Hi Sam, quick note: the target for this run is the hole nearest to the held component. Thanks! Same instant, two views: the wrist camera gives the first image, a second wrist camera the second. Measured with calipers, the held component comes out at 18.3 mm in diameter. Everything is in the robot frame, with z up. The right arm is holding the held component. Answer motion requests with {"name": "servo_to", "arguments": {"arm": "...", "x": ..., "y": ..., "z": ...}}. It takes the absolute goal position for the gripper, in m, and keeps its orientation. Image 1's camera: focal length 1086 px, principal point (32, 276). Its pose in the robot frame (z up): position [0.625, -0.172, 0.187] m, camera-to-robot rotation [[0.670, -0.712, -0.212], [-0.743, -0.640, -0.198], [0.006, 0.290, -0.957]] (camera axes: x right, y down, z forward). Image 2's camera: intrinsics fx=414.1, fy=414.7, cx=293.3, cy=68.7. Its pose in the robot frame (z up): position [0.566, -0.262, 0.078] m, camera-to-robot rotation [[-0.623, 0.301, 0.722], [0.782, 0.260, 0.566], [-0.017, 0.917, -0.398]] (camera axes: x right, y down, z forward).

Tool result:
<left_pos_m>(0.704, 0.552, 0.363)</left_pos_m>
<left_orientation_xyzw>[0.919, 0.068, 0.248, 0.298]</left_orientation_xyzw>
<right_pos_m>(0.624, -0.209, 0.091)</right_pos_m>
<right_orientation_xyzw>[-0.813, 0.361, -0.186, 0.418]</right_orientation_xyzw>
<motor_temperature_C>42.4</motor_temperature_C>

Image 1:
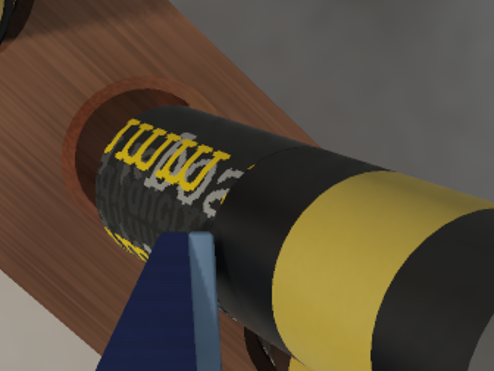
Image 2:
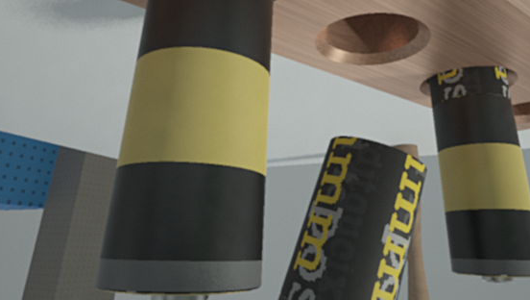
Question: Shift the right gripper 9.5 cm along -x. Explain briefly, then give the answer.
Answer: Now at (0.624, -0.209, 0.091)
Move by (-0.095, 0.000, 0.000)
x: 0.624 - 0.095 = 0.529
y: -0.209 + 0.000 = -0.209
z: 0.091 + 0.000 = 0.091
Final answer: {"name": "servo_to", "arguments": {"arm": "right", "x": 0.529, "y": -0.209, "z": 0.091}}
